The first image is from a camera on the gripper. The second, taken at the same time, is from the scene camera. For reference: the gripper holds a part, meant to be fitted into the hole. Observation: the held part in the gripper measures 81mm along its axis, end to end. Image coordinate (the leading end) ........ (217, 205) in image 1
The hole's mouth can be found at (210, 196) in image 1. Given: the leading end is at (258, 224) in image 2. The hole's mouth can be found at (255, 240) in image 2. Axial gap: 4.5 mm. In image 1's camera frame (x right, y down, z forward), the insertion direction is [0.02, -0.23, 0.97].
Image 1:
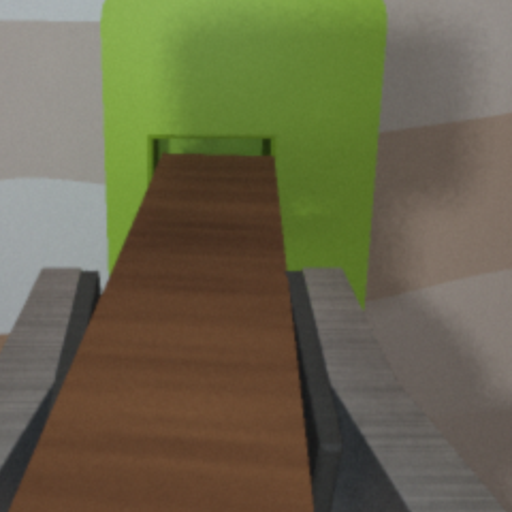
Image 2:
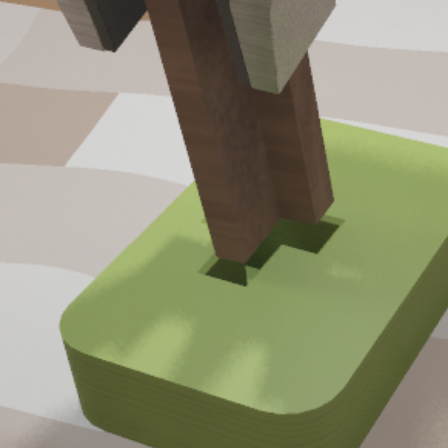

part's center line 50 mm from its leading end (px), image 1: (195, 372)
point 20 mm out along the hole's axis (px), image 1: (212, 234)
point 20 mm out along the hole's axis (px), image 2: (246, 155)
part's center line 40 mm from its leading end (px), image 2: (214, 41)
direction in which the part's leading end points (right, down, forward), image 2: [0.10, 0.70, 0.70]
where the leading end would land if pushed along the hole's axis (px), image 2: (260, 243)
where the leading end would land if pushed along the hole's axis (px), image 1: (216, 198)
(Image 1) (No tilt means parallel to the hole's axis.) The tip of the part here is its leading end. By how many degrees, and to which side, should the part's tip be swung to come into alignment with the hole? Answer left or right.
4.7 degrees, left
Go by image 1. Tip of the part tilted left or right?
Right
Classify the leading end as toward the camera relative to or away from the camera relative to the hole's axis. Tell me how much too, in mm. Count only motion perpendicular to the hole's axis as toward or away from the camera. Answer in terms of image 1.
0 mm
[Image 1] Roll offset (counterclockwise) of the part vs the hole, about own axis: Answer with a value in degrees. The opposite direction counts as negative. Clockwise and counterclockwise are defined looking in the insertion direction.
0.2
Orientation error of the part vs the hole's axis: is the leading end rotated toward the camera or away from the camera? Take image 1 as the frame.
toward
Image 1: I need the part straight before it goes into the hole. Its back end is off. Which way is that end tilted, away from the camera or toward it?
Away from the camera.
